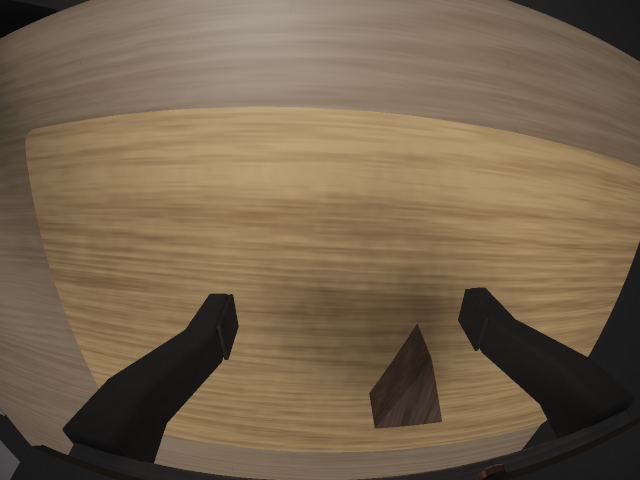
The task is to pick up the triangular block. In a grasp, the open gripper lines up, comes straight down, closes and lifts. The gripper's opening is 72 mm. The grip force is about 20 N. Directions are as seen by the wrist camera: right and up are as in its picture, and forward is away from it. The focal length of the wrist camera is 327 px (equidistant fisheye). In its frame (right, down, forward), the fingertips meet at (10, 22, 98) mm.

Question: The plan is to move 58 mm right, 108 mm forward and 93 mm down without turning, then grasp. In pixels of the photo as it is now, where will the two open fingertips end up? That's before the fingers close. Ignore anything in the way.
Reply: (365, 405) and (461, 395)

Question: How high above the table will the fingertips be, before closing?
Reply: 30 mm

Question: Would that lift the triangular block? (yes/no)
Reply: yes

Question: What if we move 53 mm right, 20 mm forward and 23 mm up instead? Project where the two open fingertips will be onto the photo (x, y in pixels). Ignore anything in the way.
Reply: (392, 237) and (547, 235)

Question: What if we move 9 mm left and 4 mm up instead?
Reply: (207, 297) and (435, 294)

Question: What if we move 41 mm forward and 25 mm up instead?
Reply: (259, 231) and (423, 230)

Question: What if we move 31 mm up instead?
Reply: (236, 209) and (463, 207)

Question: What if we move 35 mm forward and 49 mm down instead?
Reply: (261, 397) and (420, 392)

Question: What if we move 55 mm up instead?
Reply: (237, 137) and (458, 138)

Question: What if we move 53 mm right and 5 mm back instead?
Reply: (409, 312) and (583, 295)

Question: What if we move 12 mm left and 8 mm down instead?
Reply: (201, 334) and (425, 332)
